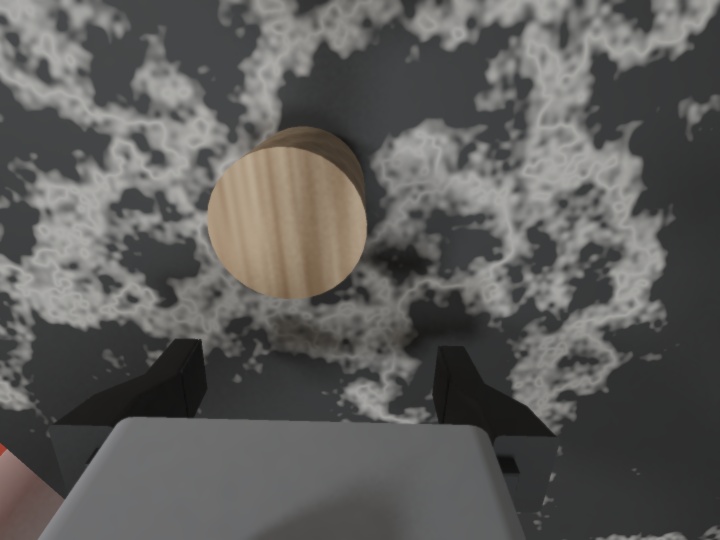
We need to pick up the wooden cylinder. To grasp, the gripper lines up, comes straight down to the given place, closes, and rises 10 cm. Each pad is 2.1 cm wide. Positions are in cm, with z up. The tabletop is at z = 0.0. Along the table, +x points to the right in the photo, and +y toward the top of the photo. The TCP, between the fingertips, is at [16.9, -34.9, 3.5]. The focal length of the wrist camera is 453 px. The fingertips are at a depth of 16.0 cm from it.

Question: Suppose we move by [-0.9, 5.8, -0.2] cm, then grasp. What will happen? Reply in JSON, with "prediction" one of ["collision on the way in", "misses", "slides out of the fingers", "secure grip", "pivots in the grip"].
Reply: {"prediction": "secure grip"}
